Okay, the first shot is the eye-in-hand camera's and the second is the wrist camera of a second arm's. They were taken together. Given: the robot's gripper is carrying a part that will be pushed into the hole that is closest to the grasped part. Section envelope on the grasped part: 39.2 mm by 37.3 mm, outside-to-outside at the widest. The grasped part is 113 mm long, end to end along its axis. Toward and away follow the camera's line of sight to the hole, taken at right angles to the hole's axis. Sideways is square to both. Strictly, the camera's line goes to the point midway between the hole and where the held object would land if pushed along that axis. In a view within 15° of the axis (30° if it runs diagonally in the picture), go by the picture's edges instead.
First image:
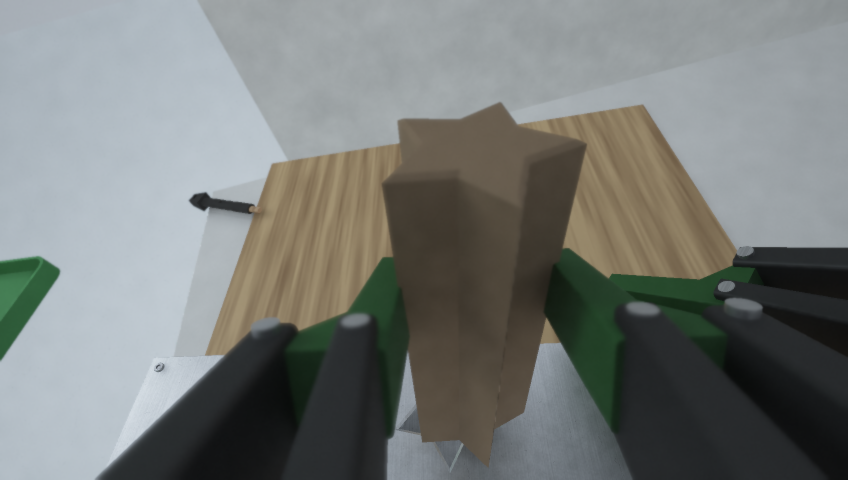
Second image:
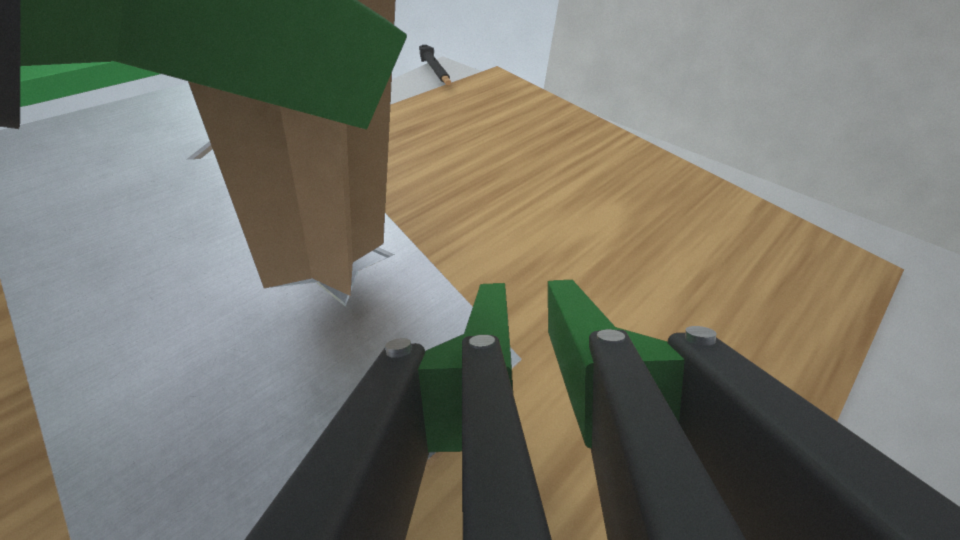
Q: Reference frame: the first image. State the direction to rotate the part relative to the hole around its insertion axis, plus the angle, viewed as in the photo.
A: clockwise, 15°
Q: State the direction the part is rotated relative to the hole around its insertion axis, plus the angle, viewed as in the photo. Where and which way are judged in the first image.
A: counterclockwise, 15°
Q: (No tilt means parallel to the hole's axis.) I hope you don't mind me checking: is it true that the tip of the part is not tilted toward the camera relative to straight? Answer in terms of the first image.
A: No
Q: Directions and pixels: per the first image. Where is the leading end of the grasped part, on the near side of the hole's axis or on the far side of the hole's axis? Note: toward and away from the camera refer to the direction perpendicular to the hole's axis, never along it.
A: near side
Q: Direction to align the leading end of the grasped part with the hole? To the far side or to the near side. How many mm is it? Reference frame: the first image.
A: 5 mm to the far side
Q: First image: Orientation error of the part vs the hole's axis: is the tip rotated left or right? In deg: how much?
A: 1° left
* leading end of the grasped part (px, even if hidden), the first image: (468, 411)
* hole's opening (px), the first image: (447, 409)
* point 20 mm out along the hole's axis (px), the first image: (445, 393)
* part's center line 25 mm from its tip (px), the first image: (469, 378)
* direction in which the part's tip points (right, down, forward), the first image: [0.06, 0.74, 0.67]
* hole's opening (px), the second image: (332, 255)
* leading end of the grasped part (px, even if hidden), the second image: (320, 253)
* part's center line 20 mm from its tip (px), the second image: (313, 208)
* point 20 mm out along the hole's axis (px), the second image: (318, 219)
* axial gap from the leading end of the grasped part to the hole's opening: 14 mm
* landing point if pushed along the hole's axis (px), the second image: (330, 276)
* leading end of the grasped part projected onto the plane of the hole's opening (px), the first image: (468, 422)
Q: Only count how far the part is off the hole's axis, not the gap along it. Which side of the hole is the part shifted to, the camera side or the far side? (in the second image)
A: The camera side, 9 mm.
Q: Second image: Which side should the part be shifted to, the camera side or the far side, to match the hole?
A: The far side, 9 mm.
